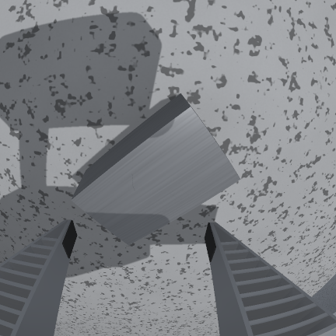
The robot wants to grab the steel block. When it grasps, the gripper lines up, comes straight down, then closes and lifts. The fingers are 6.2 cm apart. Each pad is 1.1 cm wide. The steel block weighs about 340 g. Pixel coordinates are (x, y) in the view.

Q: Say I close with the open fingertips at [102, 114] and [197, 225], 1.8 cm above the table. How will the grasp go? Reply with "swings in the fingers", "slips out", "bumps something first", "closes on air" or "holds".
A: holds
